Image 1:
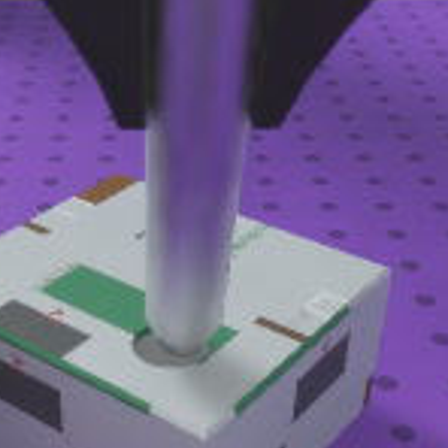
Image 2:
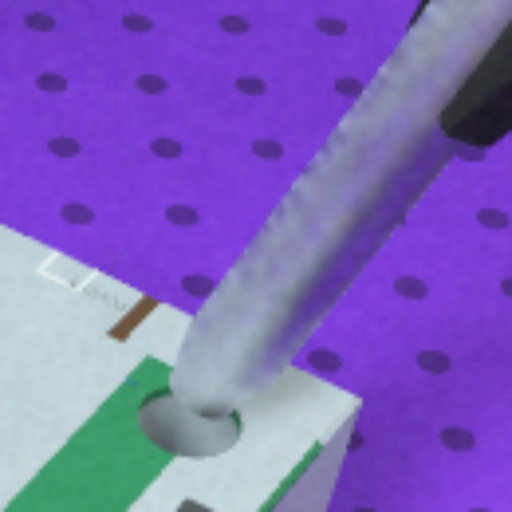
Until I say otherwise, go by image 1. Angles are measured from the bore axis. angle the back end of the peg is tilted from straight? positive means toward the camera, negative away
+21°
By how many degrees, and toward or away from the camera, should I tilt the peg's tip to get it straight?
21 degrees, toward the camera.
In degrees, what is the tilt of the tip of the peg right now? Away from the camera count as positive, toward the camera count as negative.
+21°
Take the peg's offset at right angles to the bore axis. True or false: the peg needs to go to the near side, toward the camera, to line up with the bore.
False
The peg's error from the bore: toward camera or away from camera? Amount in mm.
Toward camera, 0.8 mm.
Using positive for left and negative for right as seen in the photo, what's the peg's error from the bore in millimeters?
-1.8 mm
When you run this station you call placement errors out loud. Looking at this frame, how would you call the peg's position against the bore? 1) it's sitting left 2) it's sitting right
2
